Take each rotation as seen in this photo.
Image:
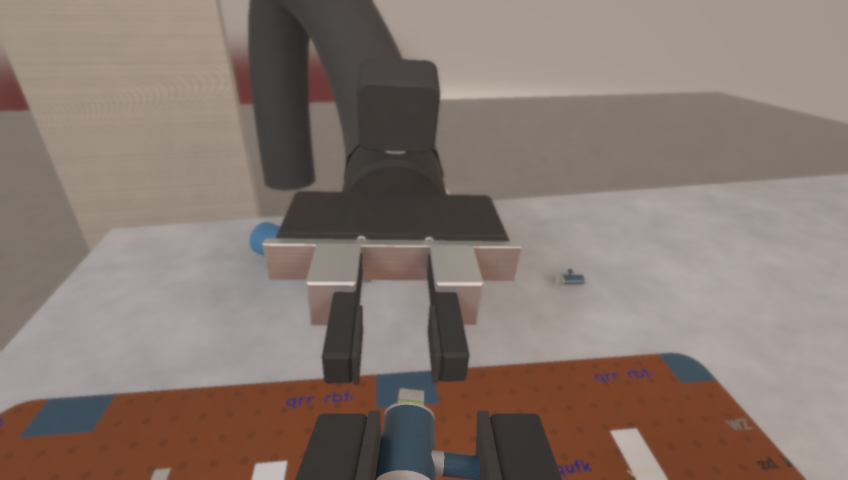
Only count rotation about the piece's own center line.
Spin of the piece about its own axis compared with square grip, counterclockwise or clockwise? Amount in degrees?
Clockwise, 7.4°
